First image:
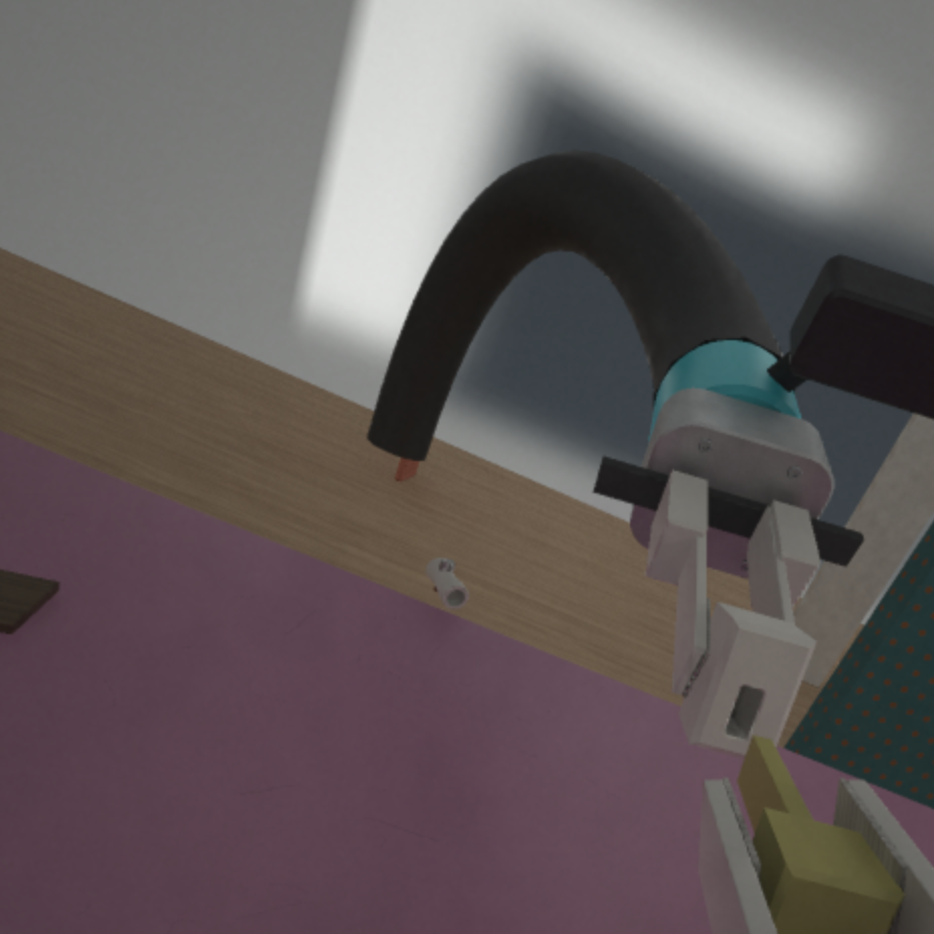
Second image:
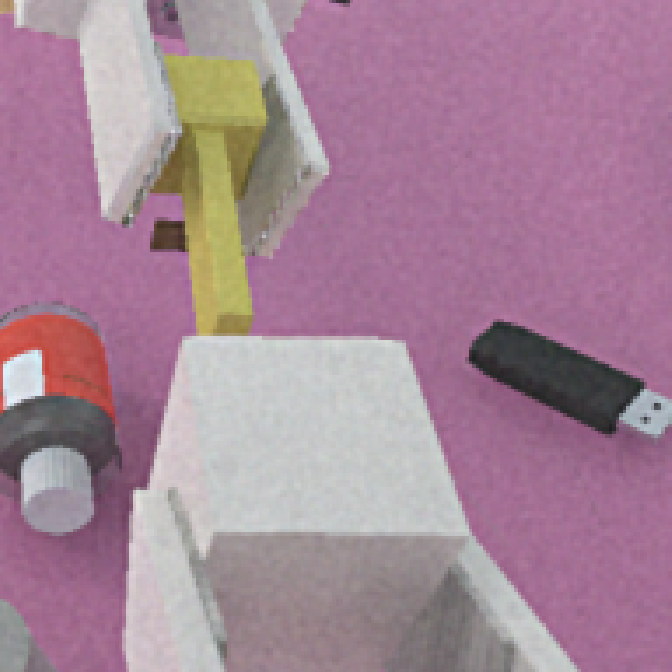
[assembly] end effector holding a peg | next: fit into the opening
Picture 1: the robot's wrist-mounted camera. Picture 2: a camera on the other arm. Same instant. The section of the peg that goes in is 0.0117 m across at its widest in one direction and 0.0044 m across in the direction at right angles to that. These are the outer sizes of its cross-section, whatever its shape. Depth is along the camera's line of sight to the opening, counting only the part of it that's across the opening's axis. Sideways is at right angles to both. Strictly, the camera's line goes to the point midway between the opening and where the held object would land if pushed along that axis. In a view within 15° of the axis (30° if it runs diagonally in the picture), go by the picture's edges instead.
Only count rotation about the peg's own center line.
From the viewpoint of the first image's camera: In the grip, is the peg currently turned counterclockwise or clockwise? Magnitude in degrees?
Clockwise, 14°
